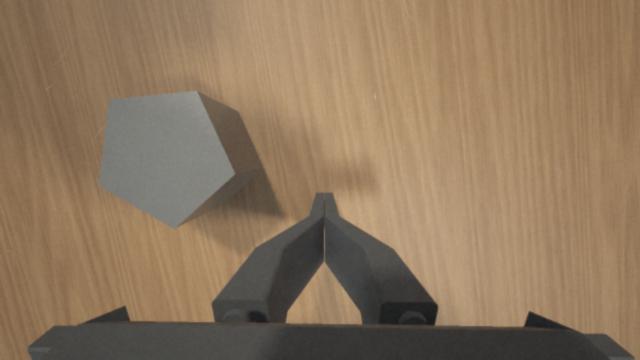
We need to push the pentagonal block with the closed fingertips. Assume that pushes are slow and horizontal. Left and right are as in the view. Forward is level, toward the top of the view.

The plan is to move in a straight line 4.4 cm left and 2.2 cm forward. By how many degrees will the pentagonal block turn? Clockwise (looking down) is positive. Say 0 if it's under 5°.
0

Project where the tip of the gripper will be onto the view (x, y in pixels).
[240, 170]
